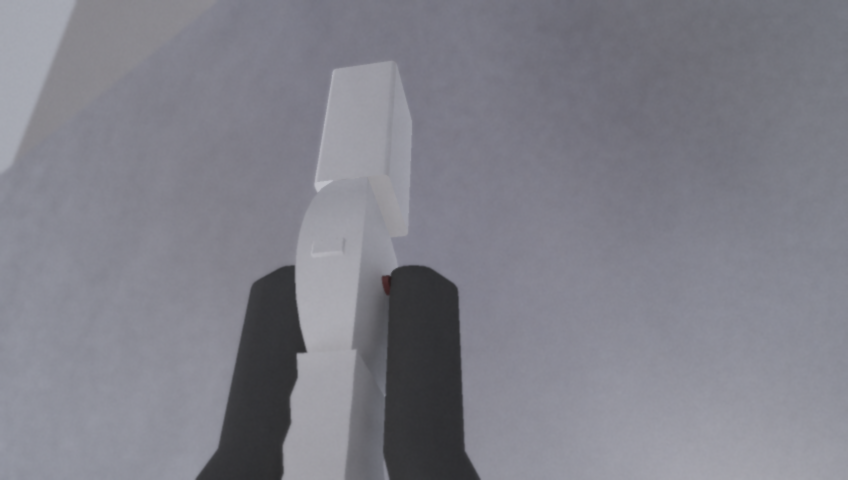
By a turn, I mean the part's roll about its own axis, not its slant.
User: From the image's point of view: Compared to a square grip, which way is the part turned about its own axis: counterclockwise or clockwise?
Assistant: counterclockwise
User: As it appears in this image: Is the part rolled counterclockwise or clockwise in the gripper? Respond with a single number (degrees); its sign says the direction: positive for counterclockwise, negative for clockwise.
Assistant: +10
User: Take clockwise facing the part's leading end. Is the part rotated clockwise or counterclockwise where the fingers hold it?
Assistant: clockwise
